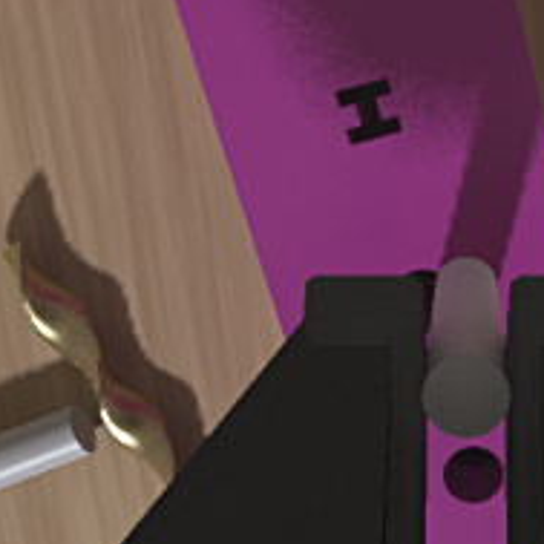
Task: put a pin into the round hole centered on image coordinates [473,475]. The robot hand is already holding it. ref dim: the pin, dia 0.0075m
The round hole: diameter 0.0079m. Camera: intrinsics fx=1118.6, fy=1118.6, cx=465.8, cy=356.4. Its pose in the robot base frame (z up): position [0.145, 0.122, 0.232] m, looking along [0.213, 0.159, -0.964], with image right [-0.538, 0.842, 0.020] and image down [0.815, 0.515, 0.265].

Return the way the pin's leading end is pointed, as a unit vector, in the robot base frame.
[-0.01, 0.02, -1.00]
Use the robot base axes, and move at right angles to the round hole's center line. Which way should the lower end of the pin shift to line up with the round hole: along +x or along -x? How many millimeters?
20.5 mm +x
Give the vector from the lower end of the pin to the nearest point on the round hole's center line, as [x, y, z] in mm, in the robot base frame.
[20.5, 14.2, 0.0]
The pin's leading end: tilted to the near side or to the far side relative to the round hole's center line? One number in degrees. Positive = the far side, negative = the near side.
0
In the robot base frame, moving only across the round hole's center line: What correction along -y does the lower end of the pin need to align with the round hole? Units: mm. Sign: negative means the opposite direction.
-14.2
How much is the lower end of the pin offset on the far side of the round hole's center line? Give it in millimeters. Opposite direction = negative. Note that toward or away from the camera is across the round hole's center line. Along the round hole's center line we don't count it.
-24.9
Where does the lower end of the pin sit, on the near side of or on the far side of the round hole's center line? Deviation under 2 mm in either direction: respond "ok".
Near side
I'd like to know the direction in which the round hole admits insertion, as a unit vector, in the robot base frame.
[0.00, 0.00, -1.00]
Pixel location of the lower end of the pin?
[466, 286]
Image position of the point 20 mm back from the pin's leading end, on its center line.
[466, 325]
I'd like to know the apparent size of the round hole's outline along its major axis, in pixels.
61
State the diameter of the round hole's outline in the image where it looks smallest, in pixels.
57
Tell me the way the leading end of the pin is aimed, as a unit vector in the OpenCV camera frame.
[0.00, -0.27, 0.96]
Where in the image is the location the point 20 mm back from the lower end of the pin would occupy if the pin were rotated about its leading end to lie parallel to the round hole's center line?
[470, 325]
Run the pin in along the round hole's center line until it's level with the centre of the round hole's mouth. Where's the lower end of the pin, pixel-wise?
[466, 286]
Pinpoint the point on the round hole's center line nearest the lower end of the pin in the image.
[473, 475]
